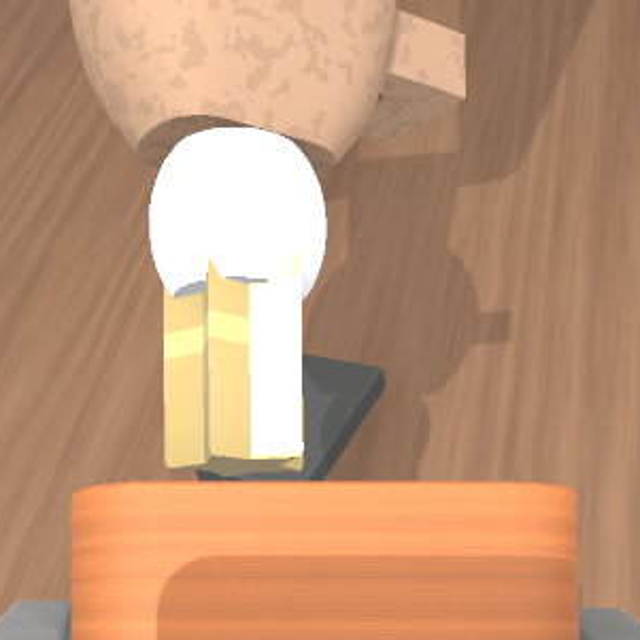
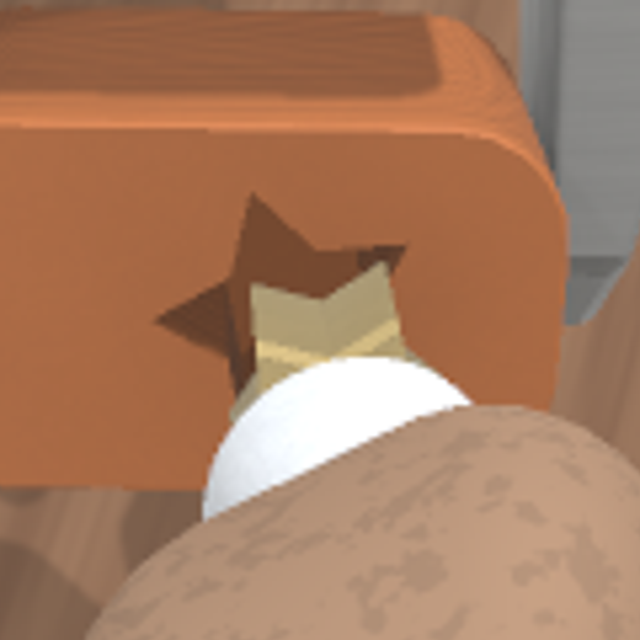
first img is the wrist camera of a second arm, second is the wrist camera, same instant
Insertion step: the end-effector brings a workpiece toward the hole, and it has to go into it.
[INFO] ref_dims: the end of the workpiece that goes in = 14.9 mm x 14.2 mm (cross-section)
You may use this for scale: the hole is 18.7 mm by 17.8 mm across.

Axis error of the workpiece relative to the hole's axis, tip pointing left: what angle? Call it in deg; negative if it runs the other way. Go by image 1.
-1
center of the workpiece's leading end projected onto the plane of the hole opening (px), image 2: (327, 336)
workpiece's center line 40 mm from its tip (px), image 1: (236, 81)
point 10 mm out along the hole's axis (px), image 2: (295, 376)
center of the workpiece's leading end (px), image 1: (240, 466)
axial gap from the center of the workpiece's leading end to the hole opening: 3.9 mm
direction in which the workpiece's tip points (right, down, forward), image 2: [-0.02, -0.54, 0.84]
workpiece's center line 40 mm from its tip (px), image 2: (370, 619)
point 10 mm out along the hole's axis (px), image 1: (266, 404)
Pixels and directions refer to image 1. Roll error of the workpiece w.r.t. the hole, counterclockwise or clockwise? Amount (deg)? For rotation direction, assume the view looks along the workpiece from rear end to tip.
counterclockwise, 29°
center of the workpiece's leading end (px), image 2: (330, 356)
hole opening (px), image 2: (291, 322)
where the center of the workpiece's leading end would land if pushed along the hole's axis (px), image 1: (240, 503)
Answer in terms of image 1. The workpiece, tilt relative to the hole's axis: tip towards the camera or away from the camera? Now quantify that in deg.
away, 1°
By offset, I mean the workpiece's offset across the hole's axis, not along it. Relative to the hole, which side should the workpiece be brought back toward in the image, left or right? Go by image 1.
Right
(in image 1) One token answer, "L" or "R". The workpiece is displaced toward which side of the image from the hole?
L
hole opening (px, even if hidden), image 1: (267, 502)
